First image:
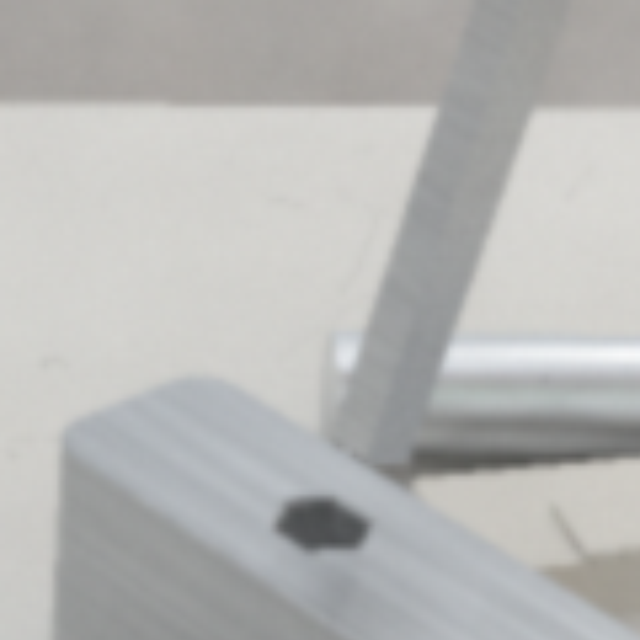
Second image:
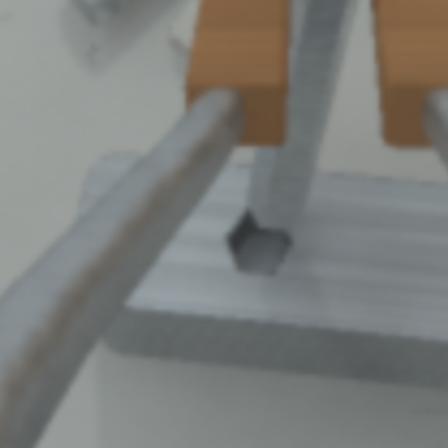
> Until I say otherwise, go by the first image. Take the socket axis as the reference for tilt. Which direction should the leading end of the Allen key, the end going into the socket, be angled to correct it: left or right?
right

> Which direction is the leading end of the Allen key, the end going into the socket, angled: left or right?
left

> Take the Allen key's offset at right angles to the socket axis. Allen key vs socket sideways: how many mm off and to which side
3.6 mm, right
